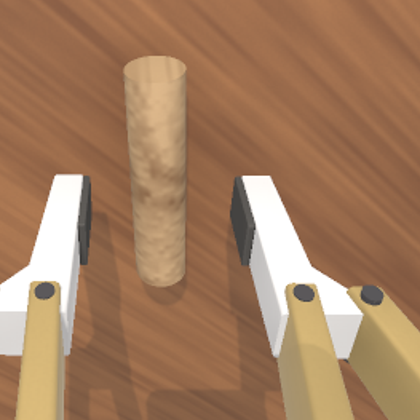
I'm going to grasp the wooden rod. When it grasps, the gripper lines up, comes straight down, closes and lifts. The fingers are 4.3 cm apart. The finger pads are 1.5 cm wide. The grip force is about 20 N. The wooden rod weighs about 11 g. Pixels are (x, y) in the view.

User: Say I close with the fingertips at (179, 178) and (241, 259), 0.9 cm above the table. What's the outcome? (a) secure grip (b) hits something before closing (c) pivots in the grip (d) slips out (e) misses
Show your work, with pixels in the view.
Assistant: Way in: a finger hits the wooden rod at (159, 200).
Answer: b
